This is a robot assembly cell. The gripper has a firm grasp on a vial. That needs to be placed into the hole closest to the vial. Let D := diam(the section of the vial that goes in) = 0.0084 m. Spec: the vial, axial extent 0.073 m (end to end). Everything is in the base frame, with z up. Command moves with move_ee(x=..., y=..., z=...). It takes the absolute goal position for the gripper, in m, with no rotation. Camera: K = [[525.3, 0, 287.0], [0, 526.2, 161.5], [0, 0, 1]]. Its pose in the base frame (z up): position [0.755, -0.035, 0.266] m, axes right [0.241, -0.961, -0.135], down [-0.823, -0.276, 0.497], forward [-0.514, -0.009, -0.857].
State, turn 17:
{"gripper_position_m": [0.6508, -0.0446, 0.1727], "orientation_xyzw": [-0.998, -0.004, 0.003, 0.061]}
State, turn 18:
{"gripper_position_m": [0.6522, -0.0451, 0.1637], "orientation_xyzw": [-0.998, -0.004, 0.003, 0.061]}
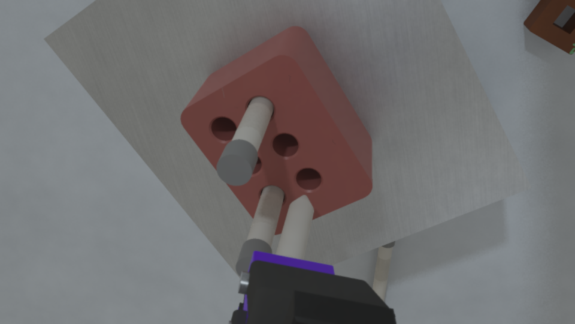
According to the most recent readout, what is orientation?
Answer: [-0.998, -0.004, 0.003, 0.061]
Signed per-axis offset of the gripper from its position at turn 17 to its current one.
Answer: [0.0014, -0.0005, -0.0090]
